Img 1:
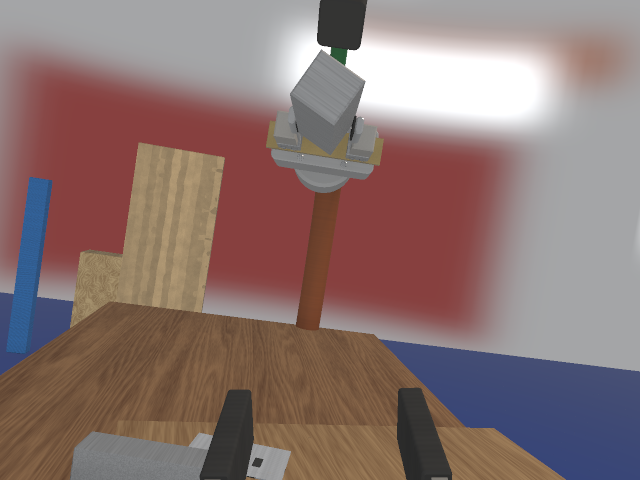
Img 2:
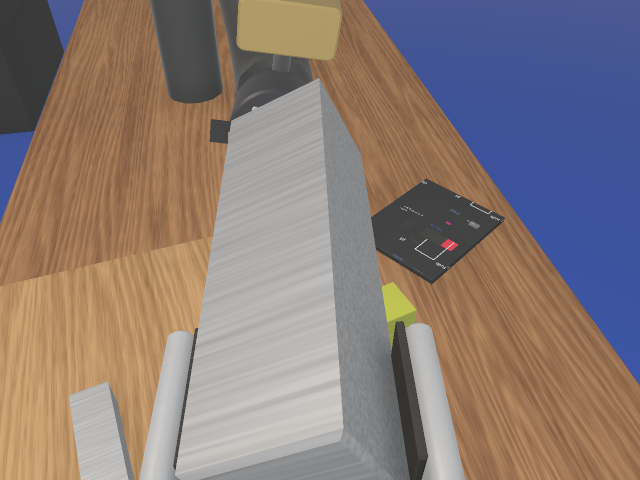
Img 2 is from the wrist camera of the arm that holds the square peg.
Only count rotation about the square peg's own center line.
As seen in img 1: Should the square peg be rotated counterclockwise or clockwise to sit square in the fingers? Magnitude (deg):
26.3° counterclockwise

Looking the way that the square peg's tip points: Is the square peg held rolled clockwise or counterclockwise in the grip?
Counterclockwise

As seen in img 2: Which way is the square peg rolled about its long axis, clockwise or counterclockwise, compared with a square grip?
Counterclockwise
